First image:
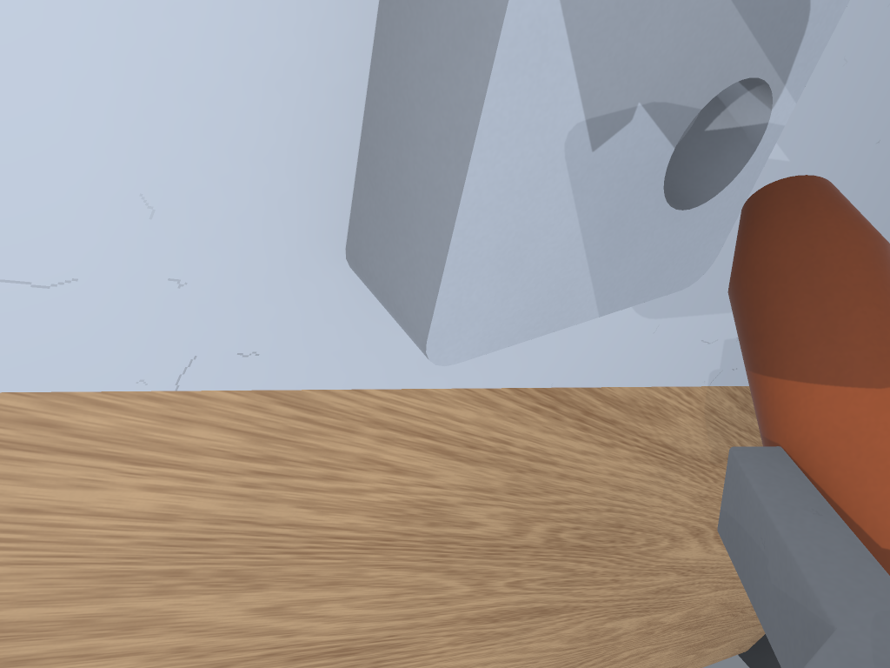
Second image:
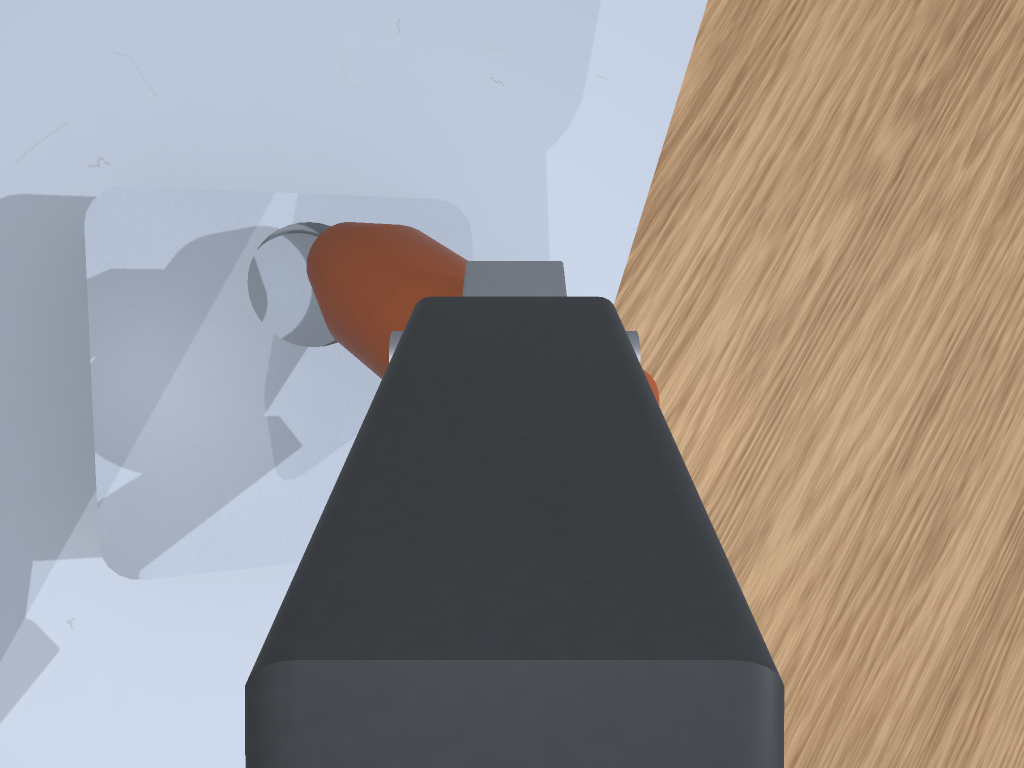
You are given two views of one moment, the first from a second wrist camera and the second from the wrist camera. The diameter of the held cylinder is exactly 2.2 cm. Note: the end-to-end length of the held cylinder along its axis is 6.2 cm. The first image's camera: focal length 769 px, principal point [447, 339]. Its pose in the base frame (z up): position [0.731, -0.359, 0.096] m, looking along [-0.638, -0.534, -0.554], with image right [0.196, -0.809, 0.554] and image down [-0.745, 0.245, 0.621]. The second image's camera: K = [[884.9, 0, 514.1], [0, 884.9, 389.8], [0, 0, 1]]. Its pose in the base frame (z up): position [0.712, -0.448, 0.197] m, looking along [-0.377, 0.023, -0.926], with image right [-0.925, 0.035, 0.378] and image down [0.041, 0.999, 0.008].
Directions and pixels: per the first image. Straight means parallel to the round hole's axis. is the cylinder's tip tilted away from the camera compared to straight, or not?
yes
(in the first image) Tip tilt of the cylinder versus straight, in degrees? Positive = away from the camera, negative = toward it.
+19.8°
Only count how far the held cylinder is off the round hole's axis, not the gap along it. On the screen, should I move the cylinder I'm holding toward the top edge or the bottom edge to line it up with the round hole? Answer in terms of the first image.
top
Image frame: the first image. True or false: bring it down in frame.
False
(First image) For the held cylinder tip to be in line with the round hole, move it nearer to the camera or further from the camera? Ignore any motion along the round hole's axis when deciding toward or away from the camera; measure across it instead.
Nearer
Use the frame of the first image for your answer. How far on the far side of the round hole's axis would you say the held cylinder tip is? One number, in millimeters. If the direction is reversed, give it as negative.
3.7
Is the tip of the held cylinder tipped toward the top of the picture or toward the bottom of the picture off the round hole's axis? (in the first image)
Up
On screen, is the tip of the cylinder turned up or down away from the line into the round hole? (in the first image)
up
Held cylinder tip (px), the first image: [787, 205]
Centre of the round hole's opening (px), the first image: [718, 147]
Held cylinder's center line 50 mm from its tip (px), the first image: [884, 536]
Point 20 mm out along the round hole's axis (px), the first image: [824, 215]
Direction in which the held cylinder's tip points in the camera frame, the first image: [-0.01, -0.87, 0.50]
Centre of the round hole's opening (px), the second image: [312, 284]
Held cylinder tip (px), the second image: [342, 260]
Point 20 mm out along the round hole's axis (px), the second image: [333, 271]
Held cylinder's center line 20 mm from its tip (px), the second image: [408, 308]
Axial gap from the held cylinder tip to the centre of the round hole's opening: 13.2 mm
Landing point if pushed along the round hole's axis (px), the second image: [328, 269]
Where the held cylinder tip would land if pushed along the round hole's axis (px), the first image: [721, 162]
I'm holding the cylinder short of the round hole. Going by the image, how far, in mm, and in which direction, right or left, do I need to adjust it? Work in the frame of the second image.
2.8 mm, left
